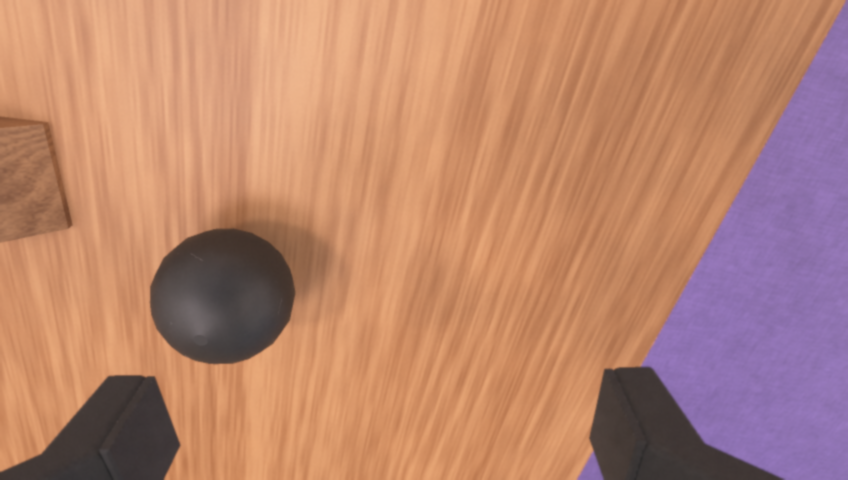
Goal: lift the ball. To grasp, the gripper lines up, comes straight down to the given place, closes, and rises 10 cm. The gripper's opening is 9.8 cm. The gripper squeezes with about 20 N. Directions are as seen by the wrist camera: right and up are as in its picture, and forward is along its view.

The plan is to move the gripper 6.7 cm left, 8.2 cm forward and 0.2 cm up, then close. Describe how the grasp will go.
It's held firmly, and lifts cleanly.
